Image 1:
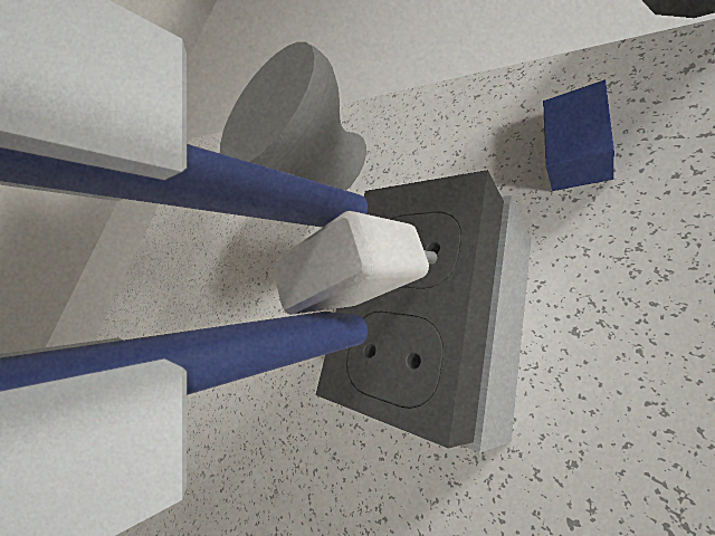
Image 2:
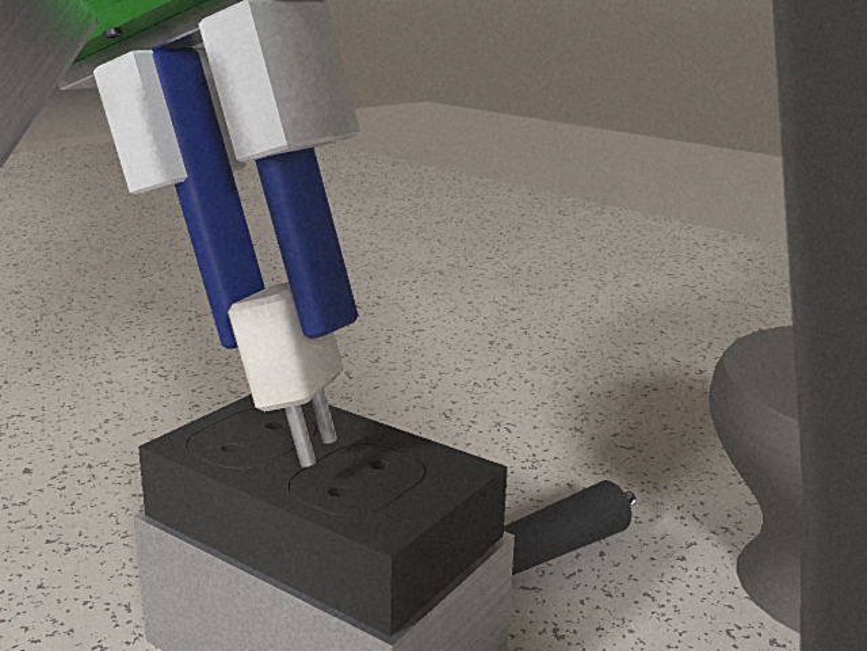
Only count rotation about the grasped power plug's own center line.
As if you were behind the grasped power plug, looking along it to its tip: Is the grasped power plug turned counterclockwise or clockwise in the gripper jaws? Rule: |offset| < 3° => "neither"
Counterclockwise
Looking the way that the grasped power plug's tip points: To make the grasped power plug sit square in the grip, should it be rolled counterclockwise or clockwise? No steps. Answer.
Clockwise
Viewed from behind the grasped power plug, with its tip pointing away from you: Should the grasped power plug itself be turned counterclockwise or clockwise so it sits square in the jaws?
Clockwise
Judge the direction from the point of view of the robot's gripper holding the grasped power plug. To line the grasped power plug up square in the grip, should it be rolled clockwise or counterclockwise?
Clockwise
